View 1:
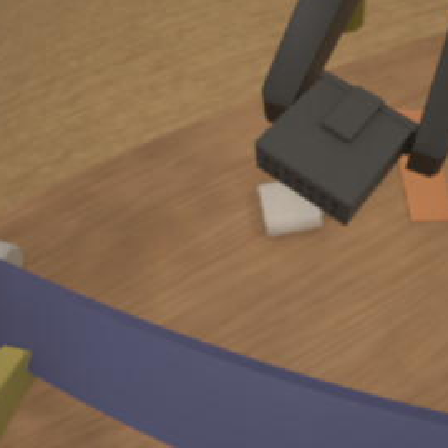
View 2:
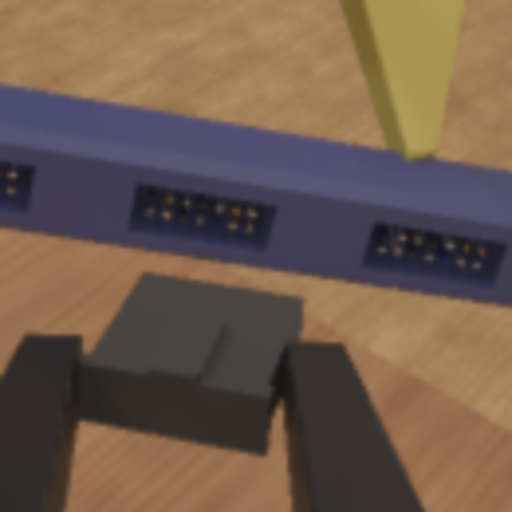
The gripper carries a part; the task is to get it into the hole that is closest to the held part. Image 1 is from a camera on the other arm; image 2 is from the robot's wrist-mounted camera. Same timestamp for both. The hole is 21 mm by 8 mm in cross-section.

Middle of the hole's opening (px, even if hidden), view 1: (238, 361)
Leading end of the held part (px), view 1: (299, 185)
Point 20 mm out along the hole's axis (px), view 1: (281, 252)
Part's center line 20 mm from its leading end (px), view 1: (362, 116)
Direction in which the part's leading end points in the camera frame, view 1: [-0.61, 0.70, -0.38]
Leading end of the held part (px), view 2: (222, 308)
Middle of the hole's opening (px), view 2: (202, 218)
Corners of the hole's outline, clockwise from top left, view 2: (136, 182), (278, 206), (265, 252), (126, 230)
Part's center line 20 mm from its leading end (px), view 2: (176, 398)
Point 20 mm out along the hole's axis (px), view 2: (209, 290)
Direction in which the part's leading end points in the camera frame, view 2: [0.28, -0.46, 0.84]
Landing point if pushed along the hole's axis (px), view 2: (209, 192)
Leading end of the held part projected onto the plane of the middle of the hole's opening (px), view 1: (230, 353)
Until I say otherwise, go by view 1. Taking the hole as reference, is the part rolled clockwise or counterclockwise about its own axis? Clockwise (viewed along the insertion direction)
Counterclockwise
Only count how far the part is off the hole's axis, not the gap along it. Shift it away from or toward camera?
Away
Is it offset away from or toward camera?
Toward
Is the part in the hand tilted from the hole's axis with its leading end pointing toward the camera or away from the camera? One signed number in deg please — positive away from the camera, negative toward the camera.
4
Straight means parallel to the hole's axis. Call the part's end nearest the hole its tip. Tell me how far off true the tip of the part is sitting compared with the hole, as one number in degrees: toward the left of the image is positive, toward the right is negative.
18°
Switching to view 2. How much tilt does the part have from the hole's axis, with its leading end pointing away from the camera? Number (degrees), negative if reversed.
3
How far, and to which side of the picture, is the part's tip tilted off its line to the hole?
18° to the right
